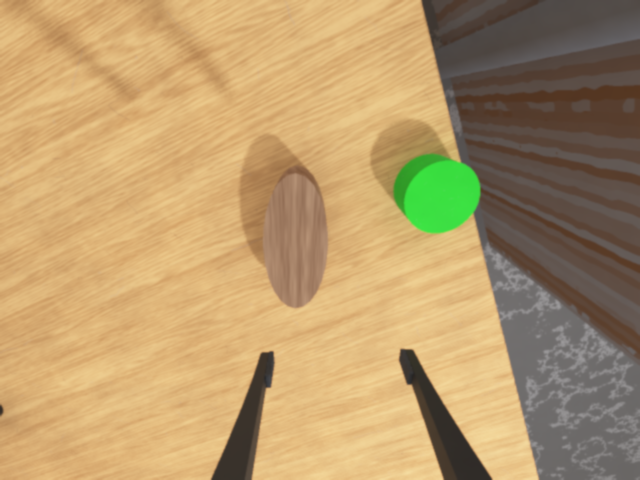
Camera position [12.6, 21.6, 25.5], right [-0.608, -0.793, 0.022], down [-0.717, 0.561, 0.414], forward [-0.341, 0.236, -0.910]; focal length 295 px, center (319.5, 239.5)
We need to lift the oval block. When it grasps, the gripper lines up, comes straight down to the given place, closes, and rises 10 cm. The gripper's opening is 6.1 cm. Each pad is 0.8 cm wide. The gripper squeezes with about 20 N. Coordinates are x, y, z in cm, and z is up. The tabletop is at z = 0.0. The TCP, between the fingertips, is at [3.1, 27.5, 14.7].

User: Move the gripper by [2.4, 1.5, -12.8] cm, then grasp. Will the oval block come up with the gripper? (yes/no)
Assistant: yes

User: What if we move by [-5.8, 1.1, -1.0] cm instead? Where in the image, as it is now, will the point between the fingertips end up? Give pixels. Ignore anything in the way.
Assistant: [378, 407]

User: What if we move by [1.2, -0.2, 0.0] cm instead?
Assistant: [324, 338]

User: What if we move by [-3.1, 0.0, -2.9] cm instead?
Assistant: [363, 349]

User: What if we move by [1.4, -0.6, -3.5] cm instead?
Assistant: [326, 289]
